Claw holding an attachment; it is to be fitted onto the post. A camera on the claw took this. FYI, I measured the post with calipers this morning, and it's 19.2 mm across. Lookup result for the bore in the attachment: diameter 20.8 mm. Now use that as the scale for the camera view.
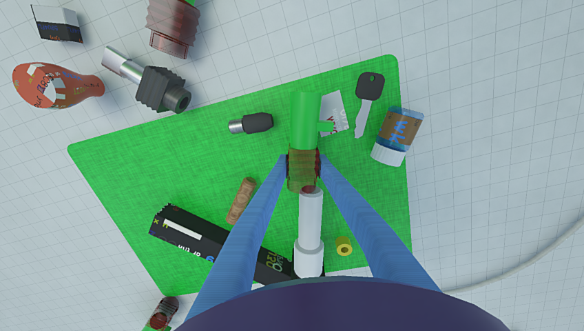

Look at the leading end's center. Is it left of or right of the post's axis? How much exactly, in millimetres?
8.0 mm left
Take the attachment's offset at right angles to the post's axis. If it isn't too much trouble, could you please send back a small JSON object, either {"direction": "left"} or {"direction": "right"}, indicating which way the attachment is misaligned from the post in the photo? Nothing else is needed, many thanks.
{"direction": "left"}
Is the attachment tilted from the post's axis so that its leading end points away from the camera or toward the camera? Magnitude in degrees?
2° toward
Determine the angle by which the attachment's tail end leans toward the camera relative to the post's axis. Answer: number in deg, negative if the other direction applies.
-2
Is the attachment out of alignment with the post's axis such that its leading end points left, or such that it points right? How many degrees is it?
1° left
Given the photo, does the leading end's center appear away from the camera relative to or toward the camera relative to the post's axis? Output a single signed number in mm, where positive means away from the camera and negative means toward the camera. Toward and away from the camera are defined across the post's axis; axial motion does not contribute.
1.5
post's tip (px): [311, 189]
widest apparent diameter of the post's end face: 19 px
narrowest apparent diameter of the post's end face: 9 px
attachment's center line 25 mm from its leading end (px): [302, 157]
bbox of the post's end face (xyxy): [301, 185, 320, 194]
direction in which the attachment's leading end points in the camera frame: [-0.03, 0.94, 0.34]
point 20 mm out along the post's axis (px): [312, 166]
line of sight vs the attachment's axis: 64°
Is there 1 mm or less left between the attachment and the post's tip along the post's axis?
yes
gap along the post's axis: 0.6 mm
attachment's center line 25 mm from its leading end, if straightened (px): [301, 158]
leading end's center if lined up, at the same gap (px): [311, 188]
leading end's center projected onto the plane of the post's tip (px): [301, 188]
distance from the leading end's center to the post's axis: 8.1 mm
